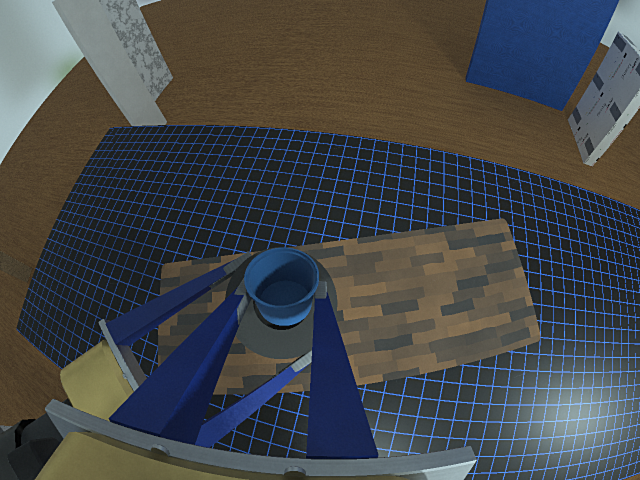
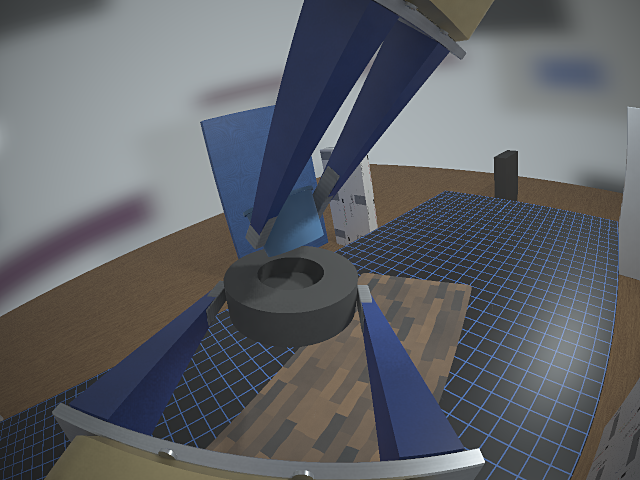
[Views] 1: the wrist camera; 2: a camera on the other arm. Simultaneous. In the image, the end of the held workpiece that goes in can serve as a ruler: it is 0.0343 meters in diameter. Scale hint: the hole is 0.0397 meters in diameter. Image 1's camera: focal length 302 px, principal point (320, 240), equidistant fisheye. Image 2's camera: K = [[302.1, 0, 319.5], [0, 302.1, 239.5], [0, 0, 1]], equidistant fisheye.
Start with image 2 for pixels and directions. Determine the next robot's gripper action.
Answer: Tilt the held workpiece's tail end 20° to the right and 19° toward the viewer, pivoting on its leading end. Move the held workpiece 4 mm to the left. Then push it straight in.
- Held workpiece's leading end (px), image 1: (284, 301)
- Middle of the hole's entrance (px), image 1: (281, 301)
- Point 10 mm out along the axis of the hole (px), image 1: (280, 300)
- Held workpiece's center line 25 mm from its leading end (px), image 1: (281, 278)
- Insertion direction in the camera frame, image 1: [-0.04, 0.28, 0.96]
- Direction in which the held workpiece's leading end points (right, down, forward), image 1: [-0.02, 0.69, 0.72]
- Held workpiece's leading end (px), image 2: (295, 245)
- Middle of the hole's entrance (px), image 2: (290, 272)
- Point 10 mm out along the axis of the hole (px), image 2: (289, 256)
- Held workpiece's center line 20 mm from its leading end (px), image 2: (282, 212)
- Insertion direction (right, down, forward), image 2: [0.00, 0.92, 0.39]
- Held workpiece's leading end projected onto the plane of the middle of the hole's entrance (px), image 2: (296, 270)
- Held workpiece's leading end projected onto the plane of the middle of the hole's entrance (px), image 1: (286, 303)
